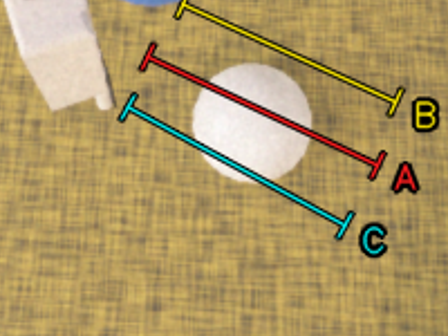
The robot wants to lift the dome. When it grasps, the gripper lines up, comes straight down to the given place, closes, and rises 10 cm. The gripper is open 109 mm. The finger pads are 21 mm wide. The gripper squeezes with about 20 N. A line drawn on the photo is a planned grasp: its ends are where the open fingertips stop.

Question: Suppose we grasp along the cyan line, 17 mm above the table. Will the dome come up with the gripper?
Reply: No.
